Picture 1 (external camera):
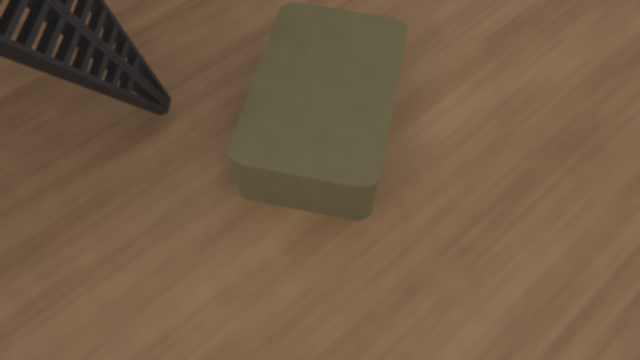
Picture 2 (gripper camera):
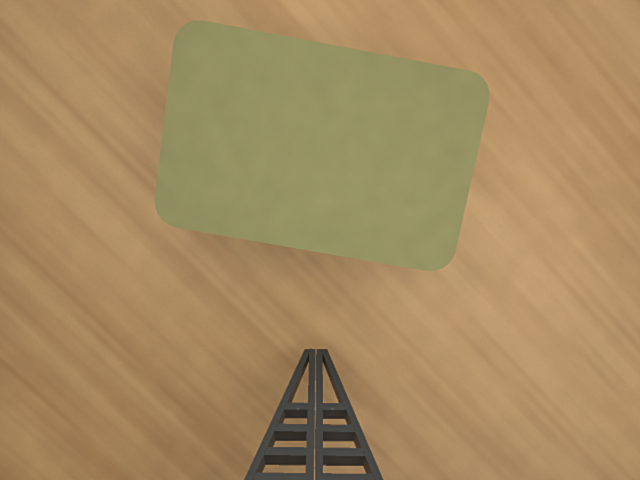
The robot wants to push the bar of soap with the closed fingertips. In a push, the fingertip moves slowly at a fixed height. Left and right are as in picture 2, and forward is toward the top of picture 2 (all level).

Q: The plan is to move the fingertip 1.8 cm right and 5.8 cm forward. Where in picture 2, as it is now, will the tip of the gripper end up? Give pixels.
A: (375, 168)

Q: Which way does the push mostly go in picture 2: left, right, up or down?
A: up

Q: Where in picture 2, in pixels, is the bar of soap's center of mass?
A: (319, 154)

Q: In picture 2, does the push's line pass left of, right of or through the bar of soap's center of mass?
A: Right of it

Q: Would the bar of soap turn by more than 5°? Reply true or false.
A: true
